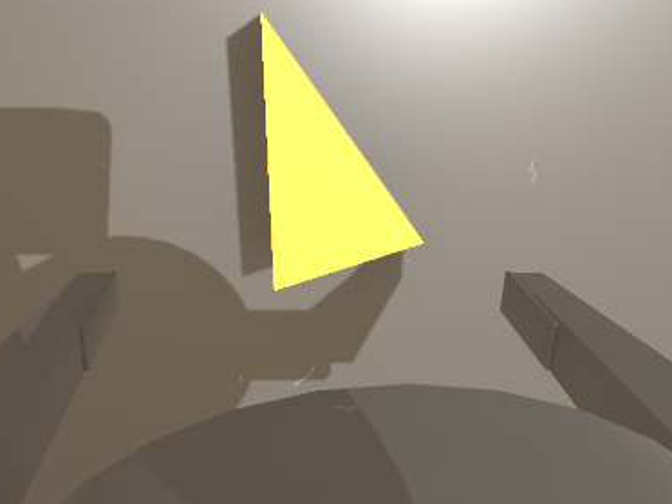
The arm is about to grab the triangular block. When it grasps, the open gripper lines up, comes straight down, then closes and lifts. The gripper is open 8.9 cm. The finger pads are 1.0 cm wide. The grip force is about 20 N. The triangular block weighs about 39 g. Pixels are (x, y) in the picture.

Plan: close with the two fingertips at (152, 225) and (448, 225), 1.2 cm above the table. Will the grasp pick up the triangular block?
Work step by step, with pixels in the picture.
Way in: clear.
The fingers overlap it by 1.5 cm from their tips.
Width at the pads: 4.1 cm
Once gripped, the pads press on it head-on.
Weight: about 39 g
Center of mass: (317, 175), 1.9 cm horizontally from the middle of where it's gripped
The pads can hold that.
Answer: Yes
